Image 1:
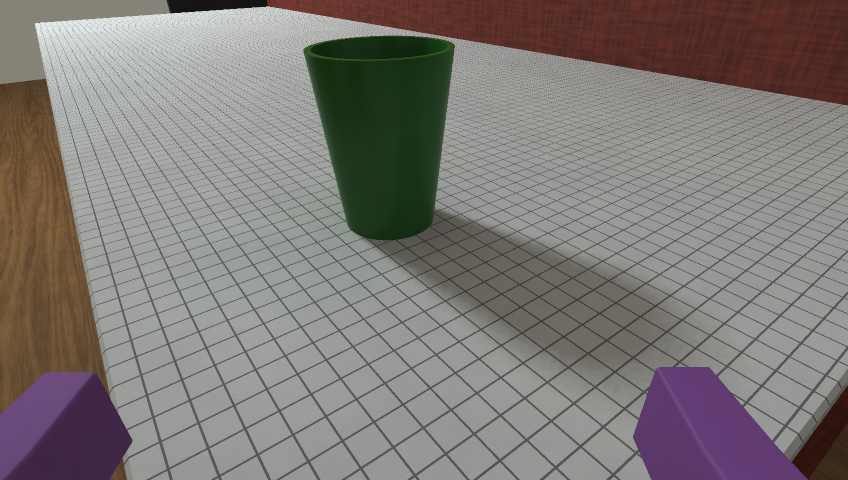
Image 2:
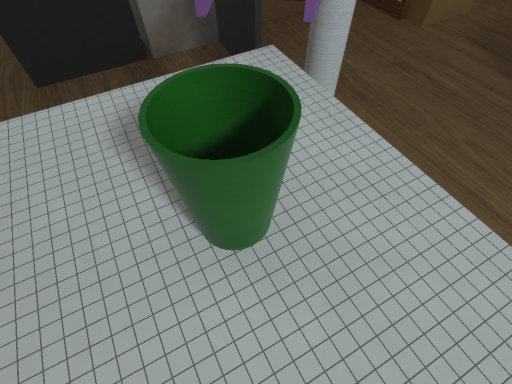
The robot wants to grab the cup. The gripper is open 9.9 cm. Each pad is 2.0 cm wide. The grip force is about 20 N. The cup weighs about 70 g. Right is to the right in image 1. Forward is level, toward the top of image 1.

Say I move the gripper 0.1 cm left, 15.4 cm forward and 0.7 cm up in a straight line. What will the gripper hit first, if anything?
Nothing
